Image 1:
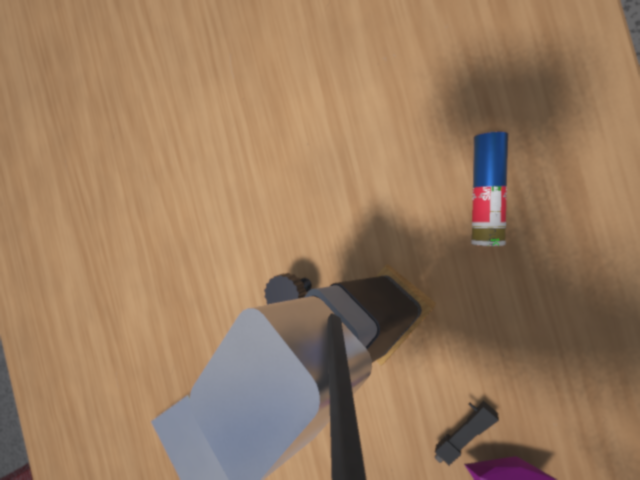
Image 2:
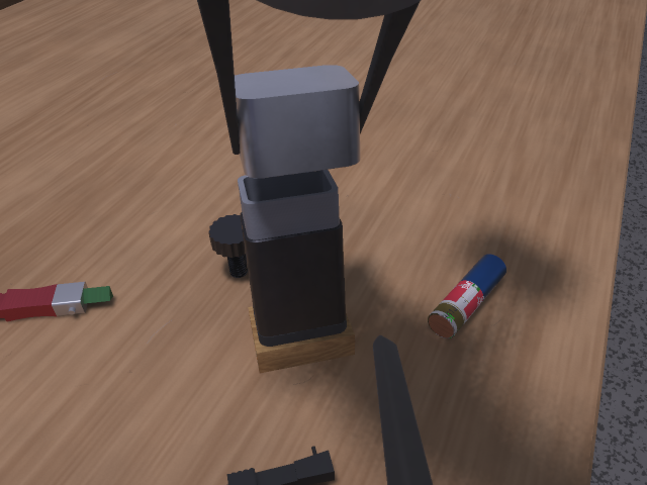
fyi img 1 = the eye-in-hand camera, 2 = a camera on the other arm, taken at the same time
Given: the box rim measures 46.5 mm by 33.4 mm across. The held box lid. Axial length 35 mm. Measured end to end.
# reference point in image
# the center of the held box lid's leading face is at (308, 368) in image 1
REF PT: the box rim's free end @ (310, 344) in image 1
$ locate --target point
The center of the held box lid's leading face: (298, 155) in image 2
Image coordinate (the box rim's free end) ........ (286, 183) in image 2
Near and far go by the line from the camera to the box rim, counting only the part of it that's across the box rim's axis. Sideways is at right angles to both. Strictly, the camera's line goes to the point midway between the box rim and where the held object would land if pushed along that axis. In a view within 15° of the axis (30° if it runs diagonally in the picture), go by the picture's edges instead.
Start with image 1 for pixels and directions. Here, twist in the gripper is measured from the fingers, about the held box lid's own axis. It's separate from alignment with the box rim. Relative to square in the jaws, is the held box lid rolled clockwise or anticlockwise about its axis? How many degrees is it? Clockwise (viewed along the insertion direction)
0°
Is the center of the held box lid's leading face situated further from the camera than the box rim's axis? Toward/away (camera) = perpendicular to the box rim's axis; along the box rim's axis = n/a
no
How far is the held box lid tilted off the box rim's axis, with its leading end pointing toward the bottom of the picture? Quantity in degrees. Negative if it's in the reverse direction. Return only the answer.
0
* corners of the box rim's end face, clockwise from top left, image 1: (313, 284), (362, 337), (306, 404), (266, 350)
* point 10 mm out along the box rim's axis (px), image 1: (297, 349)
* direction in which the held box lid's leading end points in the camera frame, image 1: [0.55, 0.03, 0.83]
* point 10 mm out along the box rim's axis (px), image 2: (284, 165)
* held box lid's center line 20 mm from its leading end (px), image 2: (294, 113)
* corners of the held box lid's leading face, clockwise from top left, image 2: (237, 147), (342, 134), (364, 164), (246, 180)
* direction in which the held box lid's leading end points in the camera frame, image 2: [0.04, 0.85, 0.53]
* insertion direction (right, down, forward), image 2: [0.04, 0.85, 0.53]
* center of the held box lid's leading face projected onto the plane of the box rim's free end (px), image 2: (301, 192)
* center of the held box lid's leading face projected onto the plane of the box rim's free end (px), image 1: (332, 356)
